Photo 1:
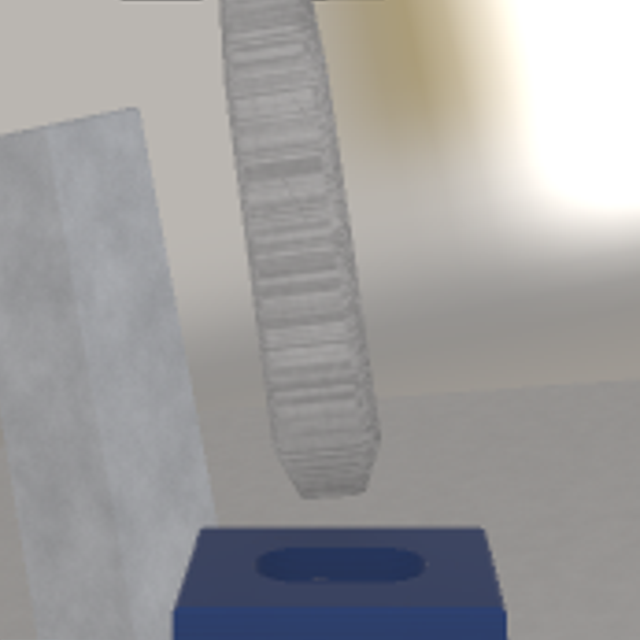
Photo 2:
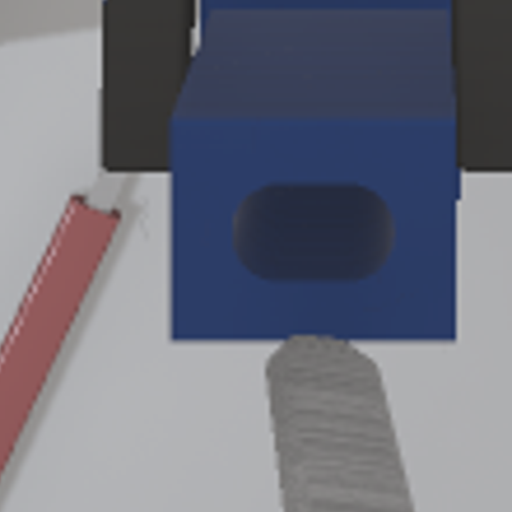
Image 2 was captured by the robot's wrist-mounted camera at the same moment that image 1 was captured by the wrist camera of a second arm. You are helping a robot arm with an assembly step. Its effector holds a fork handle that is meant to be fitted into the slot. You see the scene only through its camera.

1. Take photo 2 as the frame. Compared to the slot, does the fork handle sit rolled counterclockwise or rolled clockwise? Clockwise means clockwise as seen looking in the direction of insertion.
clockwise
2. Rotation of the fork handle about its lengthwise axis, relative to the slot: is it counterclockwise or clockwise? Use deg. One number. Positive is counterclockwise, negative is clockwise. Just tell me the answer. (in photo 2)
-12
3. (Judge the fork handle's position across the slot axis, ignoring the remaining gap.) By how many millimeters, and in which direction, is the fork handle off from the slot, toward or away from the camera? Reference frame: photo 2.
8.8 mm away from the camera
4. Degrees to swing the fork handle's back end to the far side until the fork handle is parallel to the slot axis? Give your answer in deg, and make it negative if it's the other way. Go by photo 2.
-1
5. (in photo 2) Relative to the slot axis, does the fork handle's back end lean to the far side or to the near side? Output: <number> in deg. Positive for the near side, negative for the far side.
-1
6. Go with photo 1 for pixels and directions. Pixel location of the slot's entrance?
(340, 564)
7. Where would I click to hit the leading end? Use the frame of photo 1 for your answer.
(333, 493)
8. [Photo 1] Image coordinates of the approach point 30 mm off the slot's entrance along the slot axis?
(335, 180)
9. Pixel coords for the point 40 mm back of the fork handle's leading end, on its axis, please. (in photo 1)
(269, 30)
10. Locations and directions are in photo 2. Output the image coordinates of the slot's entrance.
(313, 232)
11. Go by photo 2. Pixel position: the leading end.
(318, 351)
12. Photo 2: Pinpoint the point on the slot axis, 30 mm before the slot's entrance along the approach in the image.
(292, 396)
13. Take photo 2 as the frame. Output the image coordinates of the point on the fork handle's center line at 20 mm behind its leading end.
(343, 479)
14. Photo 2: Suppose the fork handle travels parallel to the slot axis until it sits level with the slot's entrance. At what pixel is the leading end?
(320, 336)
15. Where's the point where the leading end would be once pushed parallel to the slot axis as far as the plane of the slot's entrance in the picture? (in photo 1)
(334, 528)
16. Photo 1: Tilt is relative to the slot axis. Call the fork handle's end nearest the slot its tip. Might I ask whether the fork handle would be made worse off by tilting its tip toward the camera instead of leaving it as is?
Yes
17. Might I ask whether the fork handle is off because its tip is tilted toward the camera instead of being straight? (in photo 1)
Yes
